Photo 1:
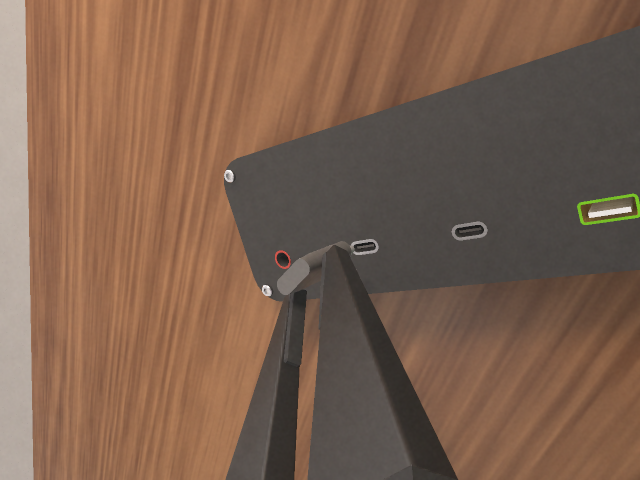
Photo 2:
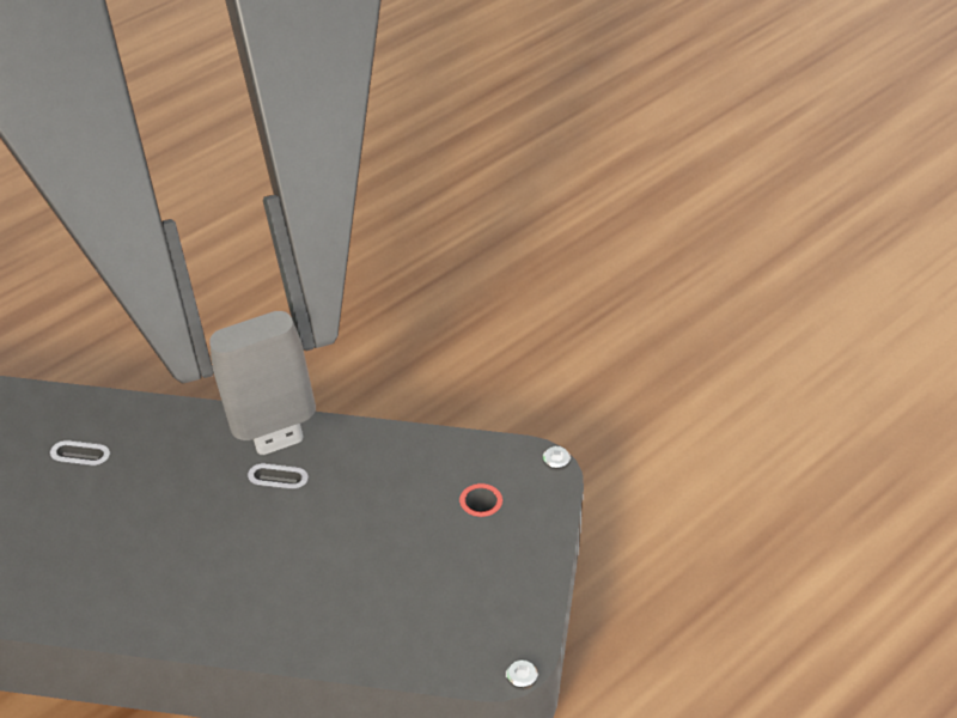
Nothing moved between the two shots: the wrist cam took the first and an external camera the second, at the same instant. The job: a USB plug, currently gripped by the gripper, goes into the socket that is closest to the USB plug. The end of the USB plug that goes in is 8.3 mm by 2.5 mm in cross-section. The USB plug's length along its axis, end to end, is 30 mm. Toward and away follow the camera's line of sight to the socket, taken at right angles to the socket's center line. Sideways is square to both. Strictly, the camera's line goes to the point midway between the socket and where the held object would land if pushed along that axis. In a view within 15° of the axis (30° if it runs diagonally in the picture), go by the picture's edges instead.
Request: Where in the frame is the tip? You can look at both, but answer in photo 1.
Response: [345, 254]
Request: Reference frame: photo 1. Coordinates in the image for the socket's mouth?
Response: [364, 247]
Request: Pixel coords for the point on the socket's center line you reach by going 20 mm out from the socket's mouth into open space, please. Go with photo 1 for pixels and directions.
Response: [334, 267]
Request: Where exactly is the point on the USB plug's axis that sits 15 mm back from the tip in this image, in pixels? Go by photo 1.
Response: [321, 265]
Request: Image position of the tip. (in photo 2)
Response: [280, 443]
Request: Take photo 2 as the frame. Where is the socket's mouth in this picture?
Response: [277, 476]
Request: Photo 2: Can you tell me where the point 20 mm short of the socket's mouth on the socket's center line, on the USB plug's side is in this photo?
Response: [267, 397]
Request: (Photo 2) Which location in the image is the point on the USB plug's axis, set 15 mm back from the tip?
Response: [266, 389]
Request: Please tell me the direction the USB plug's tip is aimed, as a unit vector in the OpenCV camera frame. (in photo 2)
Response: [0.05, 0.64, 0.77]
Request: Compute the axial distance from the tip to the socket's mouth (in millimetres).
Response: 10
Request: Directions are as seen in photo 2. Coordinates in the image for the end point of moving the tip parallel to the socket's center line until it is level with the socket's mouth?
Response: [284, 481]
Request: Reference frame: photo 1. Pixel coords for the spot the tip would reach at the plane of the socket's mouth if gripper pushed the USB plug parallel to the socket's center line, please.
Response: [360, 245]
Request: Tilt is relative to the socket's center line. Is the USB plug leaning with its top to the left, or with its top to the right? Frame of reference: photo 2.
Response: Top to the left
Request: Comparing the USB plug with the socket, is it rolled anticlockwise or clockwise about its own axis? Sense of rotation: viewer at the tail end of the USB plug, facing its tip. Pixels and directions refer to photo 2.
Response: anticlockwise
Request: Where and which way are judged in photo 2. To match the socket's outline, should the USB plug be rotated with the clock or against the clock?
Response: with
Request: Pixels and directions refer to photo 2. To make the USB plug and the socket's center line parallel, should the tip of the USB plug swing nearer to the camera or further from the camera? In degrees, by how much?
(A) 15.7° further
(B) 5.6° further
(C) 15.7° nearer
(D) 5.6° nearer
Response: D
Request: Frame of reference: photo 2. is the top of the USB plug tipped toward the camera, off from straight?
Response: yes
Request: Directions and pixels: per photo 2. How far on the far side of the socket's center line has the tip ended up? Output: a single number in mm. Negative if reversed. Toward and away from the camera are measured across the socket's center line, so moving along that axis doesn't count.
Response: -1
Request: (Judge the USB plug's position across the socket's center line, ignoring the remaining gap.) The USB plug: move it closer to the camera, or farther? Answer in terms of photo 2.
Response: Farther
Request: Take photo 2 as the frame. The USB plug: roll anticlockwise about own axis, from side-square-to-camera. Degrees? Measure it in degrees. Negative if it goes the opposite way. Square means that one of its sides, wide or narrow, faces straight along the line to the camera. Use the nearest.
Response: 6.0
